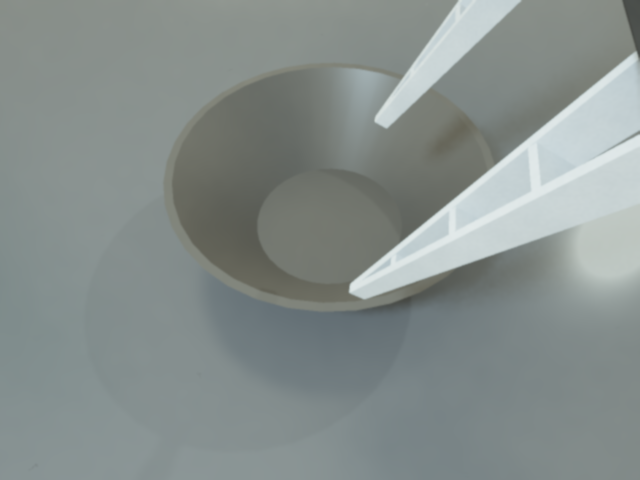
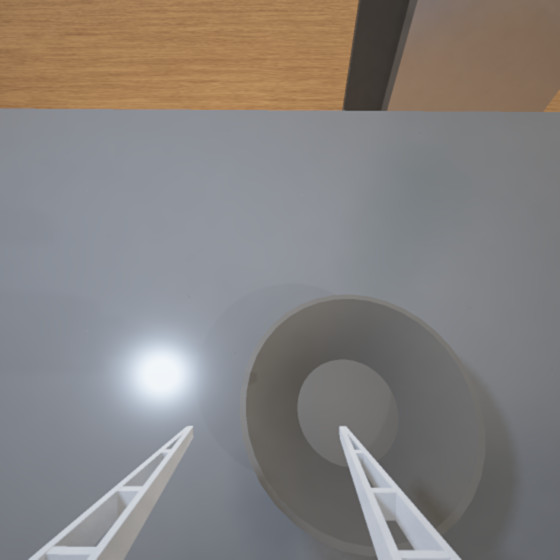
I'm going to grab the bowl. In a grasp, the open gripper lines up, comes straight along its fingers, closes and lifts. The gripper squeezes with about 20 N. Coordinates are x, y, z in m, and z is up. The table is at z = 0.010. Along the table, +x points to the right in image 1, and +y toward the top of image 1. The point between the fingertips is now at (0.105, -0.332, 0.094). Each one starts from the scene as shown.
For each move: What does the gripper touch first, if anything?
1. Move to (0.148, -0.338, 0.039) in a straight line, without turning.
The bowl
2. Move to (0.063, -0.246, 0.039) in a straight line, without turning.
The bowl
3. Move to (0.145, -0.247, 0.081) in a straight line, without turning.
Nothing
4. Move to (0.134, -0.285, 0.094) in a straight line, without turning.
Nothing
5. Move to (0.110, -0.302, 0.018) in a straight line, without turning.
The bowl
